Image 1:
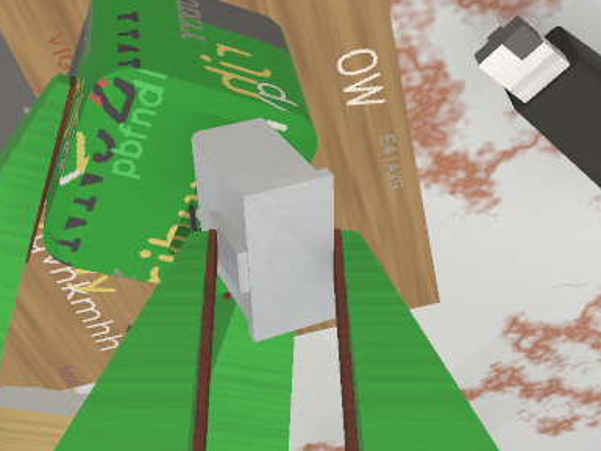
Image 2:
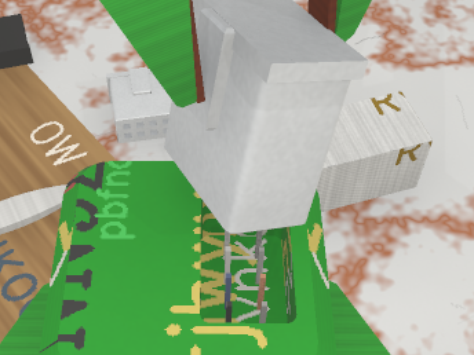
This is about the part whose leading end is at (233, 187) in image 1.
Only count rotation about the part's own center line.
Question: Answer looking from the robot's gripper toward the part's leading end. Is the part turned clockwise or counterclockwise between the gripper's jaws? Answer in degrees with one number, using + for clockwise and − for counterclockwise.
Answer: -3

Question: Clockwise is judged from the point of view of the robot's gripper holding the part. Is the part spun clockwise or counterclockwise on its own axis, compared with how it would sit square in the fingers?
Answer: counterclockwise

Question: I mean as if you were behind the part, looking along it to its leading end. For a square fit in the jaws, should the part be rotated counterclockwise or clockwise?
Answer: clockwise

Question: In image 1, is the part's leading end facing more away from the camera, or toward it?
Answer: away
